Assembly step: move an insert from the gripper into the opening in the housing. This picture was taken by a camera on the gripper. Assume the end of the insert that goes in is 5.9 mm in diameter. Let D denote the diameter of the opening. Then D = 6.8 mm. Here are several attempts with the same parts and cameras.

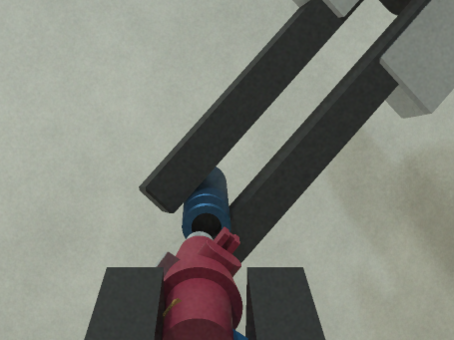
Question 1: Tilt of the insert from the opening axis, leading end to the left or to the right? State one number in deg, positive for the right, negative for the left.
0
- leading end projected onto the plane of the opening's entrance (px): [199, 215]

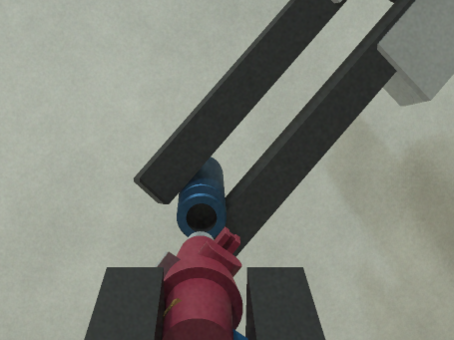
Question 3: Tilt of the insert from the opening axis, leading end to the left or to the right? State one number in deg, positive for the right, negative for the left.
0
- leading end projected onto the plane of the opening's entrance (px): [200, 218]

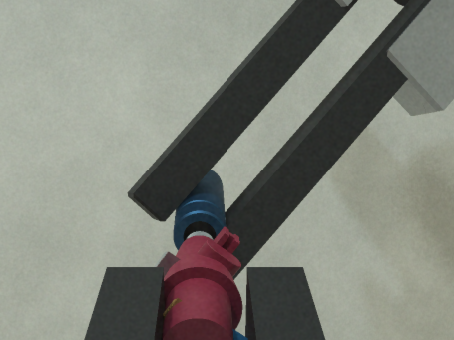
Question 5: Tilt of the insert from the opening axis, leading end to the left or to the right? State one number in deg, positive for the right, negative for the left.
0
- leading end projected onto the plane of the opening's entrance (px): [199, 237]

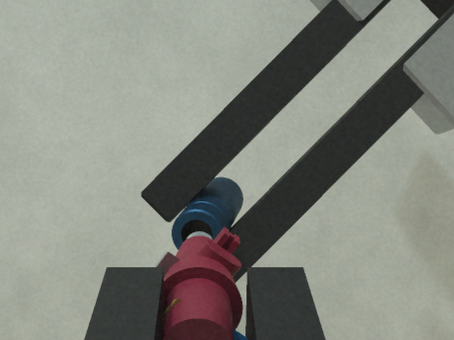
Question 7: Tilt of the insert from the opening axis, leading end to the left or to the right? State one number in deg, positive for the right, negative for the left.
-10
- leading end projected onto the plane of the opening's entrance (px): [206, 233]

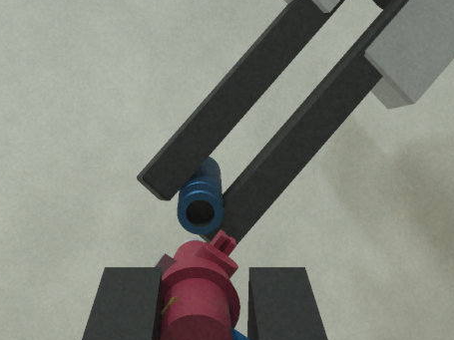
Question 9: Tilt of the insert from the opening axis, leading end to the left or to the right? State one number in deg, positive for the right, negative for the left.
-1
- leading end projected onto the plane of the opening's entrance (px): [196, 206]

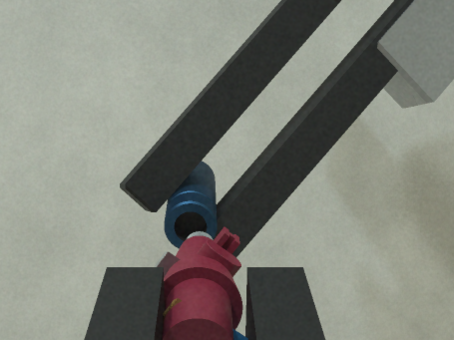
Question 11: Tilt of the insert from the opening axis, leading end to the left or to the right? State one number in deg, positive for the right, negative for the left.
0
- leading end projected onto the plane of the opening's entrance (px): [199, 233]

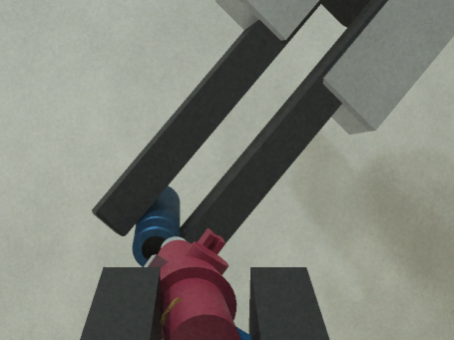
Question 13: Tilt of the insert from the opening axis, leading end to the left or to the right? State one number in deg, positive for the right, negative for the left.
-6
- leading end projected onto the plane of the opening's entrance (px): [175, 216]

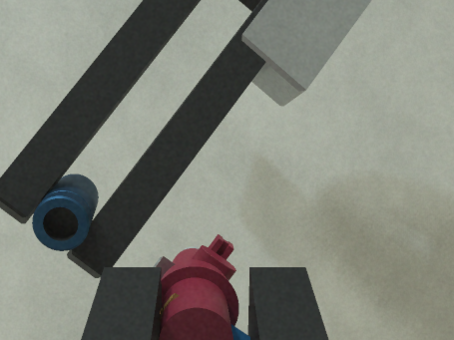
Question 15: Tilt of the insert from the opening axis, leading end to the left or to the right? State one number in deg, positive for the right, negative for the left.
3
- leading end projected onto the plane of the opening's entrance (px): [191, 258]
